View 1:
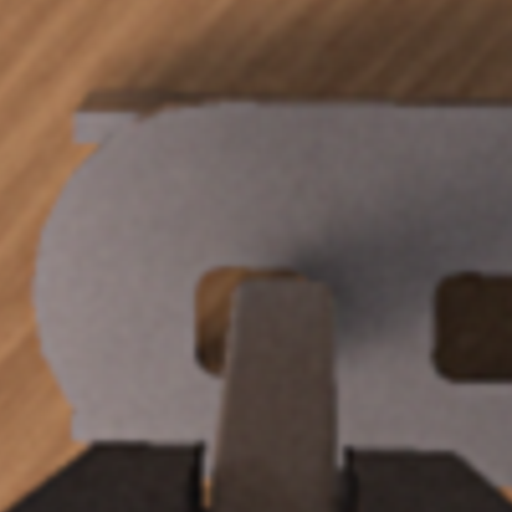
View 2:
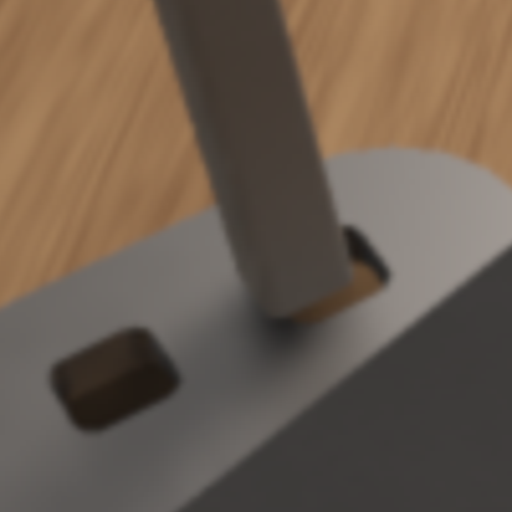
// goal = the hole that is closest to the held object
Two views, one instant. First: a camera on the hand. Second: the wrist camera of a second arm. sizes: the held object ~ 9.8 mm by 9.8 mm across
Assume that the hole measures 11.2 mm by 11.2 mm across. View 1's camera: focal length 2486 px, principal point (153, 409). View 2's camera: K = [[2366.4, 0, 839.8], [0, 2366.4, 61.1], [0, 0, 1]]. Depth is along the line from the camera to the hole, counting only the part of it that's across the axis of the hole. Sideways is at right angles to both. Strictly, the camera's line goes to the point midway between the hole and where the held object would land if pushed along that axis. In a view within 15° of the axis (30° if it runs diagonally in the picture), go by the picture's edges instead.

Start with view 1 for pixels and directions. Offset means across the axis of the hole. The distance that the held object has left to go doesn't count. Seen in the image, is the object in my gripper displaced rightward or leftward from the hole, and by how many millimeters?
Rightward, 3 mm
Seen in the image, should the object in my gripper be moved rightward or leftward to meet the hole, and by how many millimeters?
Leftward, 3 mm
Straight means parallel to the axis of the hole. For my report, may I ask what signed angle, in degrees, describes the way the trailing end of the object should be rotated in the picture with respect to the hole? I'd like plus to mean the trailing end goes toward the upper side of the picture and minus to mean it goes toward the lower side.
+2°
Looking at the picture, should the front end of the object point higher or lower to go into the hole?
lower
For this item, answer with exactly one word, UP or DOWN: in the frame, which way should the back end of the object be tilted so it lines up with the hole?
UP
